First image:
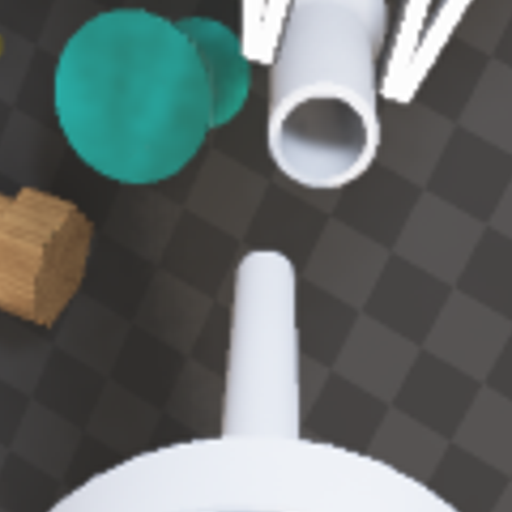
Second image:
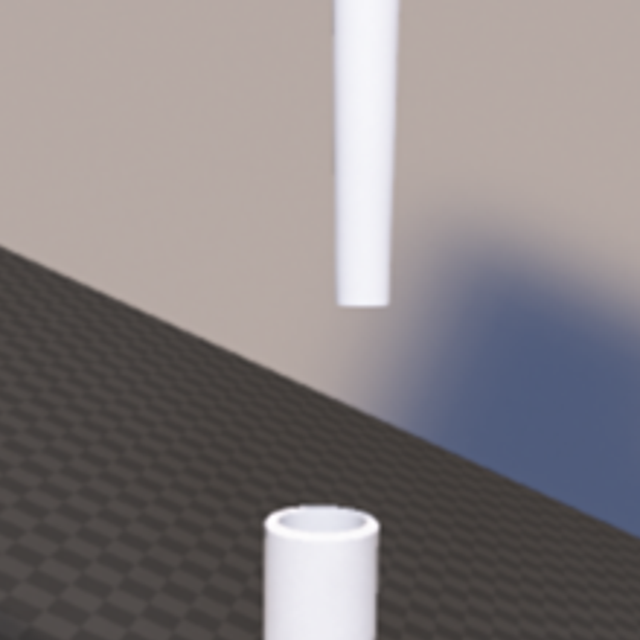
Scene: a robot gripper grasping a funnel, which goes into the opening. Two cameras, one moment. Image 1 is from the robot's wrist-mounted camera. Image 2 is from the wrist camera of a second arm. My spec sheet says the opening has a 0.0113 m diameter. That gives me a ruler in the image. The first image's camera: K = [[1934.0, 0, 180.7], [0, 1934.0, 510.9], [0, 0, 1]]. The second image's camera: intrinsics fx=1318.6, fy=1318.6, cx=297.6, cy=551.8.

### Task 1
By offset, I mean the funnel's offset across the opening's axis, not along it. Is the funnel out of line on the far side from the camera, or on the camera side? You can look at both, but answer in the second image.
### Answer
On the far side from the camera, 9.3 mm.

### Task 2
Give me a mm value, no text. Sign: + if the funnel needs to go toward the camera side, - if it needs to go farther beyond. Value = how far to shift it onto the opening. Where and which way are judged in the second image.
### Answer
9.3

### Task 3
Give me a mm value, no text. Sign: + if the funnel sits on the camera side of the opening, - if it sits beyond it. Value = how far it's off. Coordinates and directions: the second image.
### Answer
-9.3

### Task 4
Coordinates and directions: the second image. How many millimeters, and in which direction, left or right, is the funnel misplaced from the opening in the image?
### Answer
4.4 mm, right

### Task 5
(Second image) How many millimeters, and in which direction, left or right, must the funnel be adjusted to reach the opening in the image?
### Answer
4.4 mm, left
